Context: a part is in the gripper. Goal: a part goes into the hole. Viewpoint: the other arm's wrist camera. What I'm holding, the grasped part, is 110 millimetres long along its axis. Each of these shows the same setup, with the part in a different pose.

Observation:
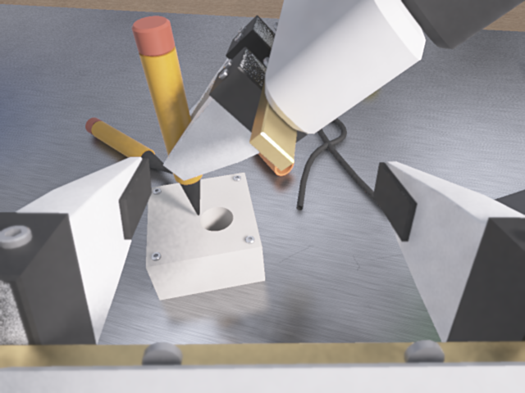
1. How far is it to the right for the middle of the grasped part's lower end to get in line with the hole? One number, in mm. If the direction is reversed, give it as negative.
9.6
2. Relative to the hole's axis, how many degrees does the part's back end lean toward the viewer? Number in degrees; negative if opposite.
1
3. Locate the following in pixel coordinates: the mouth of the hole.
x=216, y=218
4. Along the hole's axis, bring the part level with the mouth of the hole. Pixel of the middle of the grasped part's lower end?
x=199, y=217
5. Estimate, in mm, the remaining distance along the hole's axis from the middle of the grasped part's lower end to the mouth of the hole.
2.0 mm

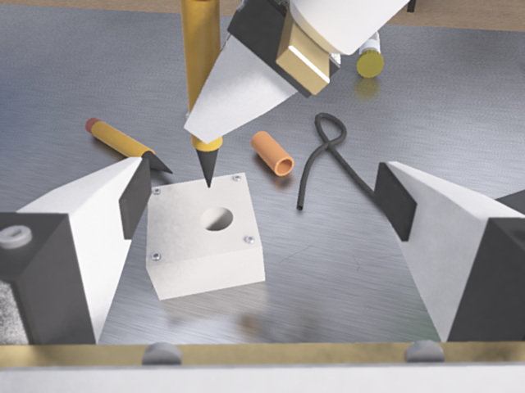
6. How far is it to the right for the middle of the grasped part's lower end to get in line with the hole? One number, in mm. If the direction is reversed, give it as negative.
0.7
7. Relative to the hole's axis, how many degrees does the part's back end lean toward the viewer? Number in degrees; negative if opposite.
2
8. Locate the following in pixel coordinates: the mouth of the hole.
x=216, y=218
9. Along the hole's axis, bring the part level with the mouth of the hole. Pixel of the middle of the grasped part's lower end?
x=214, y=215
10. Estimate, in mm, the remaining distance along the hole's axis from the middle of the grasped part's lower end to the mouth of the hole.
22.4 mm

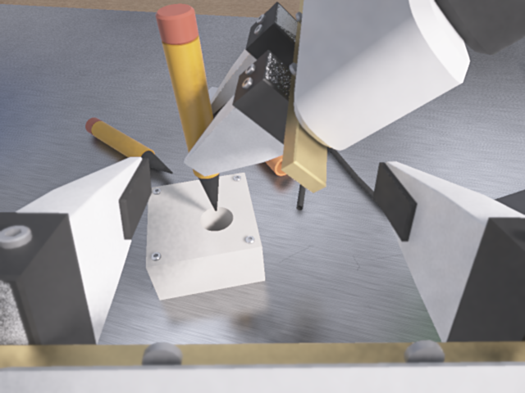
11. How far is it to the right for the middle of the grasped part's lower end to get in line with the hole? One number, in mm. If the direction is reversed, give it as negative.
-0.5
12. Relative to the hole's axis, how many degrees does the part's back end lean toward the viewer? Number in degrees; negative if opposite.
0
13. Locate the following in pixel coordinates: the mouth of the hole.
x=216, y=218
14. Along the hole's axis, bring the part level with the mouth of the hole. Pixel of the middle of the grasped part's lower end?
x=217, y=217
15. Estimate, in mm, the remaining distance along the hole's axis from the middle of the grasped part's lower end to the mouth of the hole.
6.2 mm

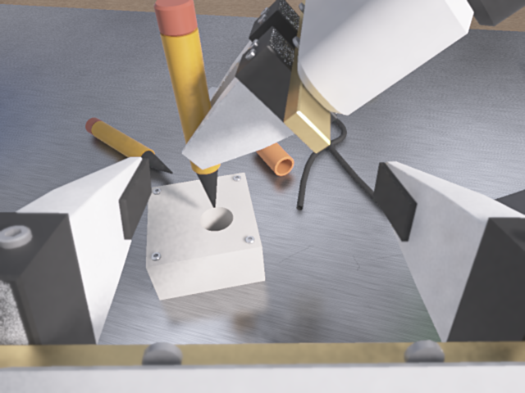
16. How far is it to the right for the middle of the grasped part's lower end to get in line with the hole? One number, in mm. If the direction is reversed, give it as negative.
0.0
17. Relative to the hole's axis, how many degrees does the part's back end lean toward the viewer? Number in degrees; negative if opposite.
0
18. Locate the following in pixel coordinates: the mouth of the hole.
x=216, y=218
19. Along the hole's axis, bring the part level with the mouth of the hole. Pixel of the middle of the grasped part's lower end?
x=216, y=218
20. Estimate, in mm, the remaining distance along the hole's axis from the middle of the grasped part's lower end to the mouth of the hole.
9.6 mm

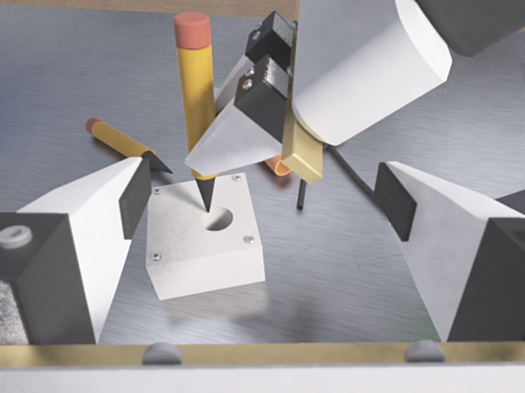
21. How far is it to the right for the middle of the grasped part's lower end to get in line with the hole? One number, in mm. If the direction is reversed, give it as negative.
4.0
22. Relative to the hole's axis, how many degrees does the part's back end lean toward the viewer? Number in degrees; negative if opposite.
-1
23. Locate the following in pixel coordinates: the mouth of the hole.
x=216, y=218
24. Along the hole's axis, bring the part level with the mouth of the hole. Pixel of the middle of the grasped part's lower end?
x=208, y=212
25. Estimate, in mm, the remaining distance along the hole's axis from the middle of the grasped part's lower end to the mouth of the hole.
0.5 mm

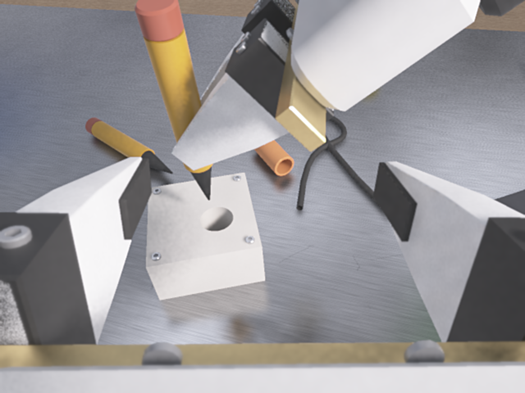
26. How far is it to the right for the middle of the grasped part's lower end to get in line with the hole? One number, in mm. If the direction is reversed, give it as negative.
2.0
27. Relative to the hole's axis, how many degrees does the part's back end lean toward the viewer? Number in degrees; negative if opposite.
8
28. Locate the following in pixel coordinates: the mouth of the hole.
x=216, y=218
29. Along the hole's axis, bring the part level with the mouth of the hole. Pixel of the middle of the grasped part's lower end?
x=213, y=218
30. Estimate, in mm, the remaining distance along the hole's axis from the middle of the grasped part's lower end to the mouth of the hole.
15.5 mm
